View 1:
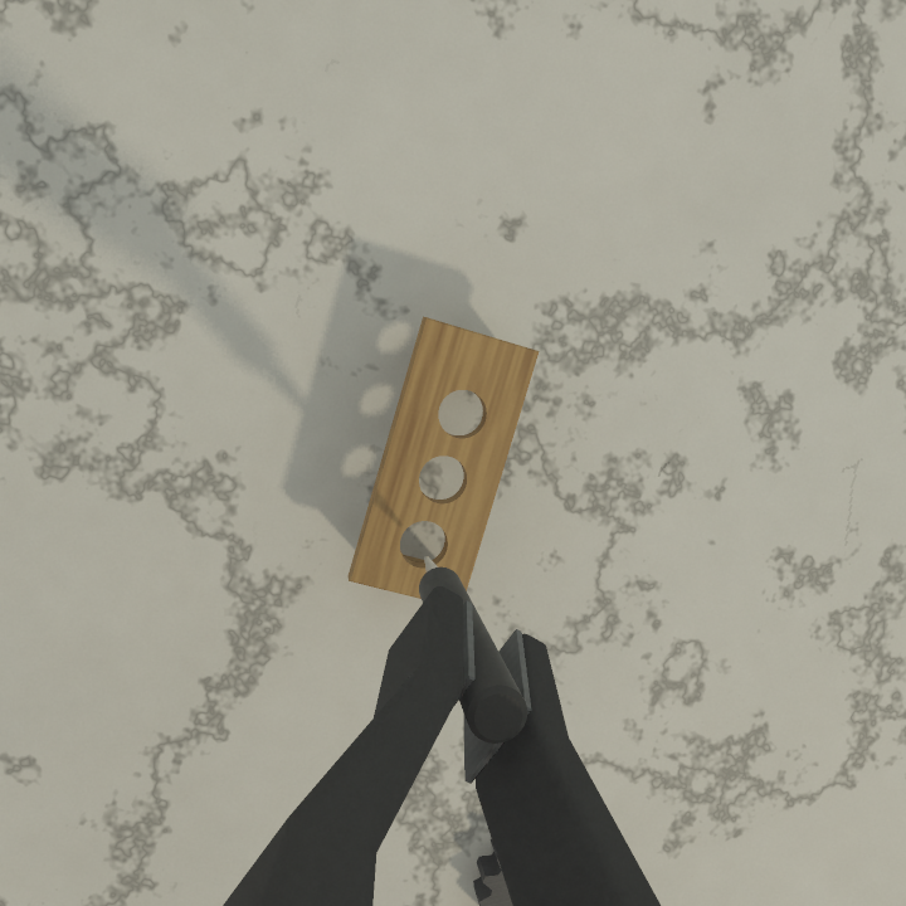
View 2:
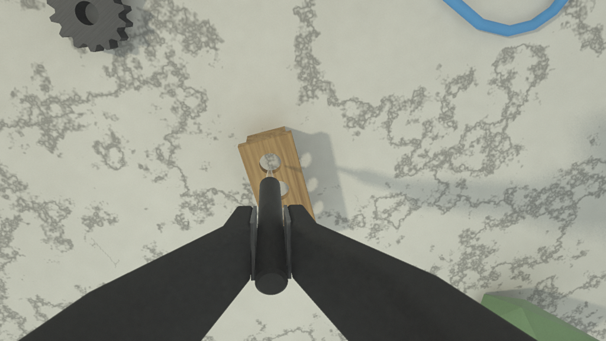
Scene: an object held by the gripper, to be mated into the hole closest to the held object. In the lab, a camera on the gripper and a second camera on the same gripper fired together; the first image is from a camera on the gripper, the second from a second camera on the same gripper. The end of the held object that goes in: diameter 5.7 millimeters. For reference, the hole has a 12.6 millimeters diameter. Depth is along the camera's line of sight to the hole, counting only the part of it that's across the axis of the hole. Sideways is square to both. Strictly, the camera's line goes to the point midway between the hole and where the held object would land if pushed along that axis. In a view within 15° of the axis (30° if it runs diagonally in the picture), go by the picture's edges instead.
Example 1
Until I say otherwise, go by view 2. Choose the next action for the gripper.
It's lined up and straight, so push it straight in.
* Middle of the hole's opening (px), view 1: (423, 544)
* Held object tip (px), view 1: (426, 558)
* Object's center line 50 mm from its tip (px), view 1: (456, 623)
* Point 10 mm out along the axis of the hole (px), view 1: (428, 554)
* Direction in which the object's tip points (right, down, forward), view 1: [-0.14, -0.16, 0.98]
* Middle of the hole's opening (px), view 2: (270, 163)
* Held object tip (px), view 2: (269, 166)
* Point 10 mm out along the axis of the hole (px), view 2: (270, 170)
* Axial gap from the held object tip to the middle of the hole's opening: 8.4 mm
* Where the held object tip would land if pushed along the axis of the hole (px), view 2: (269, 161)
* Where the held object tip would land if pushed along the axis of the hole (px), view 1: (422, 550)

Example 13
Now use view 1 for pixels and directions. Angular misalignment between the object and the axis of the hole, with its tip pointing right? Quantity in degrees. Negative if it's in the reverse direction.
+1

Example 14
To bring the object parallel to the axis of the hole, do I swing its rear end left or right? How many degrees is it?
Right, 1°
